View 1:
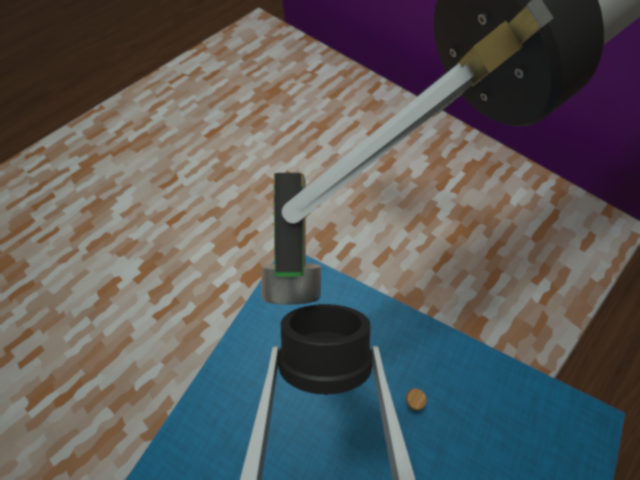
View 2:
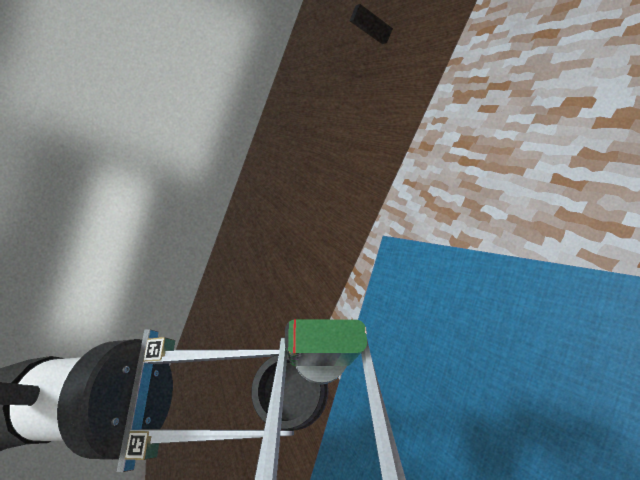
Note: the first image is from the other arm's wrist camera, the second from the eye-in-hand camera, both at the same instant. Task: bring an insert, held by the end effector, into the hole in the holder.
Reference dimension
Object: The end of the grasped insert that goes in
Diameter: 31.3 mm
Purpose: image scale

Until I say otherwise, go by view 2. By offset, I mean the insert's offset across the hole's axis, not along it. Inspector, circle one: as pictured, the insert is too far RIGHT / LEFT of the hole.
Right
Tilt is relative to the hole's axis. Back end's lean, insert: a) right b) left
a
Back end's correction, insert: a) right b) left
b
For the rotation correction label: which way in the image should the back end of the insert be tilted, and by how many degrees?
Left, 10.6°
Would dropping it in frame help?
Yes
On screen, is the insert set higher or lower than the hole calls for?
higher
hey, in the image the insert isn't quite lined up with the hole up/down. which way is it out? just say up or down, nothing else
up
